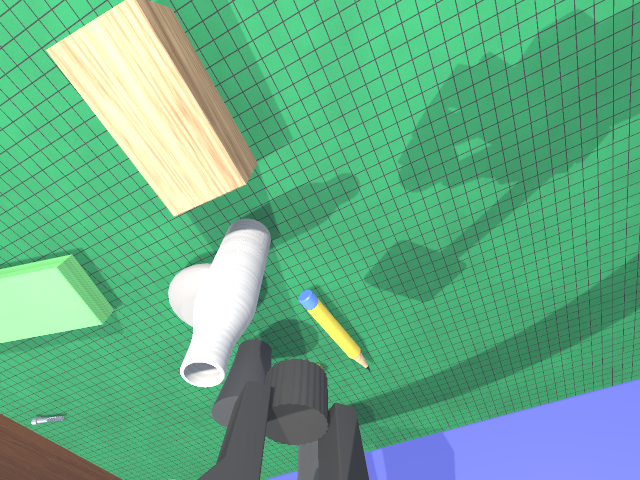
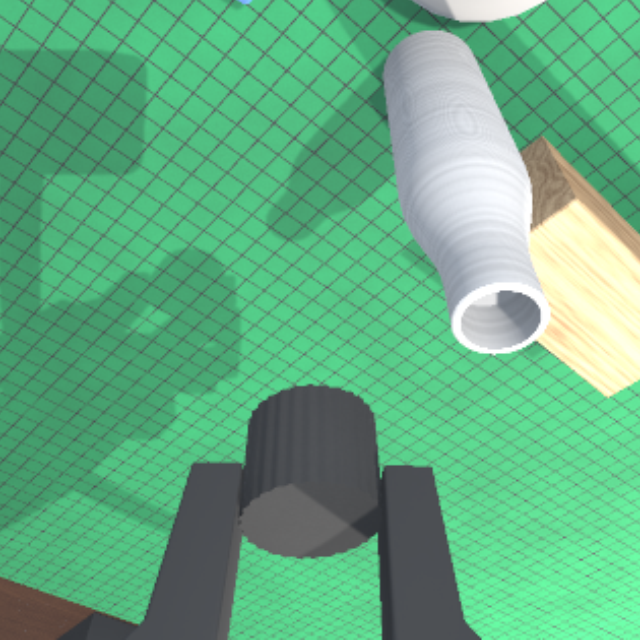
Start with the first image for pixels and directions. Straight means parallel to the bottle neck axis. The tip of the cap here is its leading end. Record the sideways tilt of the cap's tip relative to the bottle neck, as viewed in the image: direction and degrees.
Right, 2°

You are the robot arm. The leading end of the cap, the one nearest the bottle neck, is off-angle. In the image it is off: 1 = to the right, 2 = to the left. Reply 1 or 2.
1

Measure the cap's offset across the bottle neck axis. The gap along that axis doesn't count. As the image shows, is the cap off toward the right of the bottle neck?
Yes

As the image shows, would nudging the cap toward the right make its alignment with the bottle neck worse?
Yes

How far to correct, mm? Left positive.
40 mm

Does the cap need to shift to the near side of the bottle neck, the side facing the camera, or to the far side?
far

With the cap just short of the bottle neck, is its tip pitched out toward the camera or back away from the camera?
Back away from the camera

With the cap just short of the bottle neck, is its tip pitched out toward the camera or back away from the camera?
Back away from the camera
